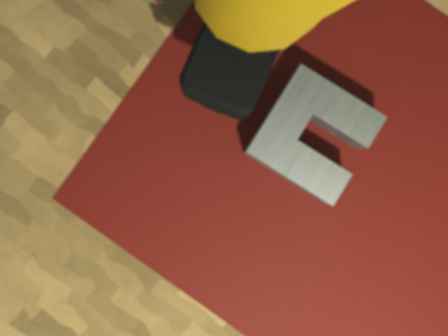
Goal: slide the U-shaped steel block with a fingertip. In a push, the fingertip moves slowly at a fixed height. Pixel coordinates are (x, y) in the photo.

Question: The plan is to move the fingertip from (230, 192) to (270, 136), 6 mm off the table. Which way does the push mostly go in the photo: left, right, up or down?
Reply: up

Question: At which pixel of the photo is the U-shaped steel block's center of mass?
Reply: (309, 133)

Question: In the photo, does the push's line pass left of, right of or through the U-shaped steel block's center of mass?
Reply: Left of it

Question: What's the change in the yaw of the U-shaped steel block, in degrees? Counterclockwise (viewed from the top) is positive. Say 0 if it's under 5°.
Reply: -17
